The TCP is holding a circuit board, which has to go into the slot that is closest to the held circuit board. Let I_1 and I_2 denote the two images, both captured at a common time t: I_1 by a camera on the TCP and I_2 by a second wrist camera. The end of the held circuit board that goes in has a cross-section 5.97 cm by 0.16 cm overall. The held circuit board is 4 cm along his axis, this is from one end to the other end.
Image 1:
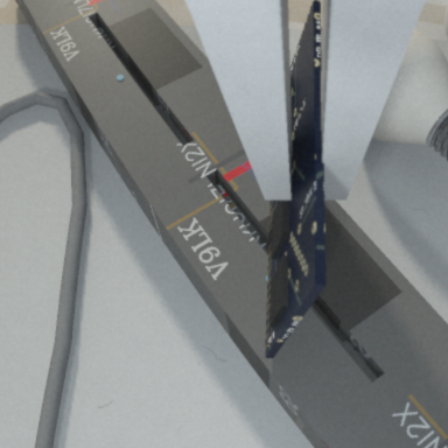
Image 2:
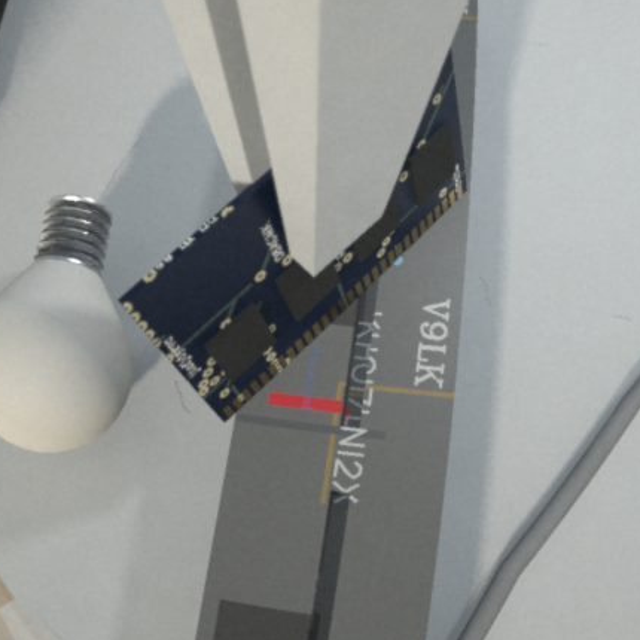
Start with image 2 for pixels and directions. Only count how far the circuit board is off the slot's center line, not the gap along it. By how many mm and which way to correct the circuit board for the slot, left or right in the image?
4.7 mm right
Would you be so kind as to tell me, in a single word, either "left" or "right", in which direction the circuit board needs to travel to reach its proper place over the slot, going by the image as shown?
right
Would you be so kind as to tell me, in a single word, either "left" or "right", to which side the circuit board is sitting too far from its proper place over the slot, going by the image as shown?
left
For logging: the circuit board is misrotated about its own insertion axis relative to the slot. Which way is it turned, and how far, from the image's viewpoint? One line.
clockwise 37 degrees
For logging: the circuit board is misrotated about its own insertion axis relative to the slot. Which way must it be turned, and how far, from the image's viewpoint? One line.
counterclockwise 37 degrees
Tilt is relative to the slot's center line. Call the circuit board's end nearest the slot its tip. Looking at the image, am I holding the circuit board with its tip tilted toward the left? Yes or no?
No
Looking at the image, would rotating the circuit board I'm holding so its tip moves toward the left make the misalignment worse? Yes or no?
No
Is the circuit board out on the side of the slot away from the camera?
No
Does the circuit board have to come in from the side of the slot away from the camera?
No
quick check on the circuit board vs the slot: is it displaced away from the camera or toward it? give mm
toward the camera, 8.3 mm
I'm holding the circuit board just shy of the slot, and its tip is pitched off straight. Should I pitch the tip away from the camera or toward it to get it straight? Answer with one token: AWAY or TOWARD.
AWAY
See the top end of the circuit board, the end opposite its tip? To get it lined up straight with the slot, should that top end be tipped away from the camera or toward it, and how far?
Toward the camera, 10 degrees.
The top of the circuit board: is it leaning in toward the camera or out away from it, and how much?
Out away from the camera, 10 degrees
